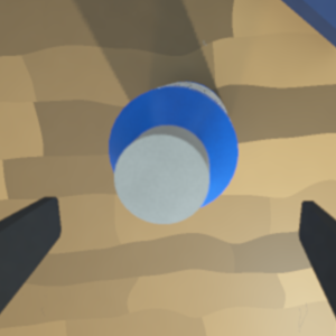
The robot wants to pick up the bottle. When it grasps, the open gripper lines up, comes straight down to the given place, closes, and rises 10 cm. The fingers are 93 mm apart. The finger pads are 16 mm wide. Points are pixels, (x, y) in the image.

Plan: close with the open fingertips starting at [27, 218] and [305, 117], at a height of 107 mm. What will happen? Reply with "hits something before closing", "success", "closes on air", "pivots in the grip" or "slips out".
success
